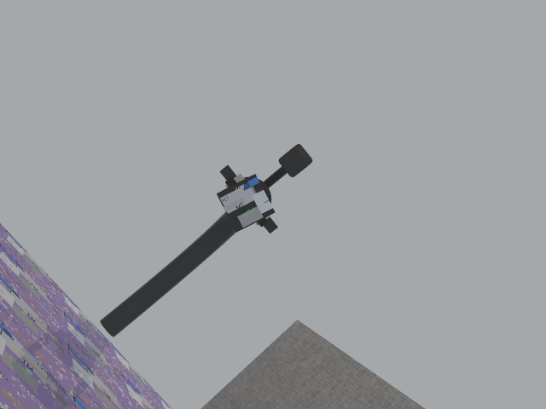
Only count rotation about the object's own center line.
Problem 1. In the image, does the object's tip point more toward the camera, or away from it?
toward

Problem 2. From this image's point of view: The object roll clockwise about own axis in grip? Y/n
yes

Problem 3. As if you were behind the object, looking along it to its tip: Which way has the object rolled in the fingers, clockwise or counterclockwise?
counterclockwise
